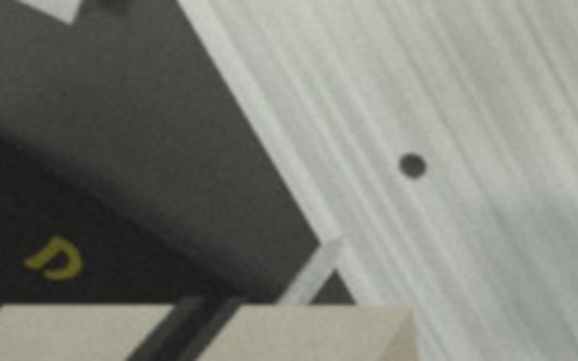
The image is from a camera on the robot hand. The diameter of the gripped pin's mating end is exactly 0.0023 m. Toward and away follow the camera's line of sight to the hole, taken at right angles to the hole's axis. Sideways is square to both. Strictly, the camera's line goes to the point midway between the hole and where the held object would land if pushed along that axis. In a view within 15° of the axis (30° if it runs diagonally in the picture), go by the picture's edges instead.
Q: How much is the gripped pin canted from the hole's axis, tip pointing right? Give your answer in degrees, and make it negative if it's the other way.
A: -2
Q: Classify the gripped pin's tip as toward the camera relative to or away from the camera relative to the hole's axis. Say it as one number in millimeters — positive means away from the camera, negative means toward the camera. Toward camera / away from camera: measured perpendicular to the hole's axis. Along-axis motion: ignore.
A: 2.2
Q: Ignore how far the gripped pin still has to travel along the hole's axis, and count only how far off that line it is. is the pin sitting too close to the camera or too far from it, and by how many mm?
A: too far from the camera, 2.2 mm
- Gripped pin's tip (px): (343, 236)
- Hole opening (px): (411, 167)
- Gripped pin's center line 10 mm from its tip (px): (301, 289)
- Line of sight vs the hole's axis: 34 deg
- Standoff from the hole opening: 12.9 mm
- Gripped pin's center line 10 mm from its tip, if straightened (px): (297, 289)
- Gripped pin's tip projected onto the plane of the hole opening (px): (394, 176)
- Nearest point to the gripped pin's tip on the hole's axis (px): (362, 226)
